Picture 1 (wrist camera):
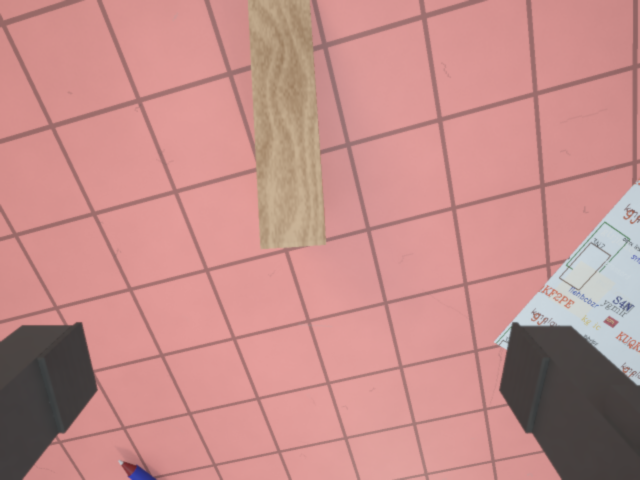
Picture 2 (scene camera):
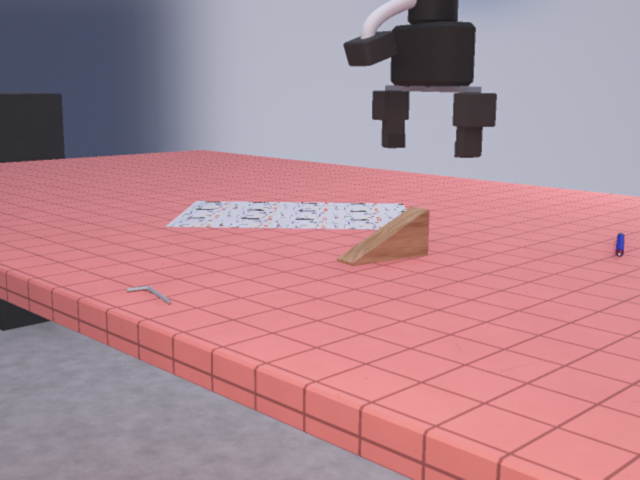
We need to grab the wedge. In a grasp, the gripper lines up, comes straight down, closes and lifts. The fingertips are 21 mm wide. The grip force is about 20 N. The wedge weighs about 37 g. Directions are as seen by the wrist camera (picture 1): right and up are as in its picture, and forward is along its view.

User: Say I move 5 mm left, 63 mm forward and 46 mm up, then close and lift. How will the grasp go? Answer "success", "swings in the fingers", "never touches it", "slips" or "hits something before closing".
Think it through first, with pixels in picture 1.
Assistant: Open fingertips: [167, 202] and [423, 203]
Their height above the table: 27 mm
Way in: clear.
The fingers overlap it by 20 mm from their tips.
Width at the pads: 26 mm
Once gripped, the pads press on it head-on.
Weight: about 37 g
Center of mass: [290, 150], 21 mm horizontally from the middle of where it's gripped
The pads can hold that.
Answer: success

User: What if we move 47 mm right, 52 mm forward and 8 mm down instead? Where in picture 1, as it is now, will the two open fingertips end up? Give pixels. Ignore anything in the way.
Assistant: [286, 336] and [559, 336]

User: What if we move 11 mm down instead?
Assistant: [91, 396] and [504, 396]

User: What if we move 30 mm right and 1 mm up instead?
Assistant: [205, 352] and [618, 352]

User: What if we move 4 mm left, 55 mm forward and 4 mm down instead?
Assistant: [160, 325] and [430, 326]
